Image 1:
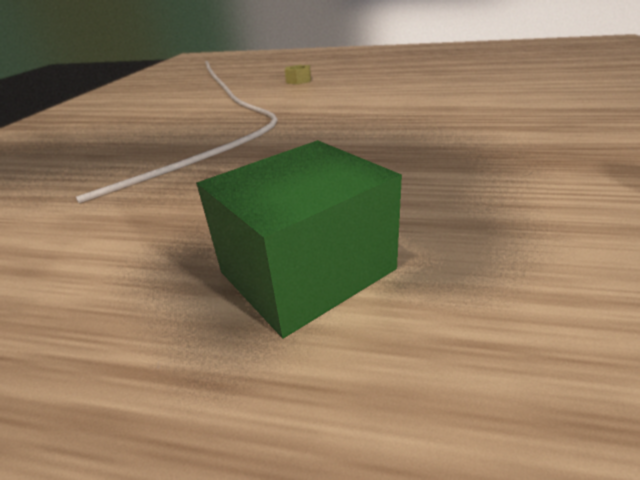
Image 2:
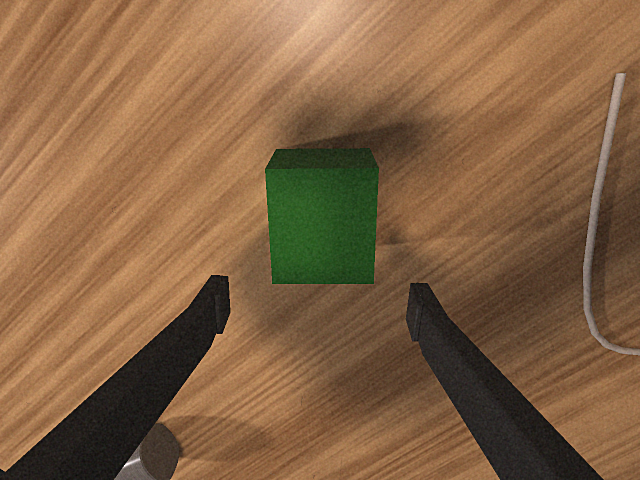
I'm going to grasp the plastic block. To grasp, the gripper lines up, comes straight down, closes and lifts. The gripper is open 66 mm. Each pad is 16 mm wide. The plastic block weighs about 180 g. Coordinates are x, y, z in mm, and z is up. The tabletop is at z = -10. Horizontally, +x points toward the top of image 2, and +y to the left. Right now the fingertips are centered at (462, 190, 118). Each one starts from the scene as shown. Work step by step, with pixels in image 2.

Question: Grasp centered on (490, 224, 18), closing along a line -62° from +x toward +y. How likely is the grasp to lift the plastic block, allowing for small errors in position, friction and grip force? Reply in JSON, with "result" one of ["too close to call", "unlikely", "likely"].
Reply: Open fingertips: (212, 188) and (313, 133)
Their height above the table: 28 mm
Way in: clear.
The fingers overlap it by 22 mm from their tips.
They only catch its edge, so the first finger pushes it aside.
Answer: {"result": "unlikely"}

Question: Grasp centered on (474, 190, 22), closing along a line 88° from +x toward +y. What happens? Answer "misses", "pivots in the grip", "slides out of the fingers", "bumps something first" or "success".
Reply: Open fingertips: (265, 187) and (381, 191)
Their height above the table: 32 mm
Way in: clear.
The fingers overlap it by 19 mm from their tips.
Width at the pads: 58 mm
Once gripped, the pads press on it head-on.
Weight: about 180 g
Center of mass: (322, 213), 16 mm horizontally from the middle of where it's gripped
The pads can hold that.
Answer: success
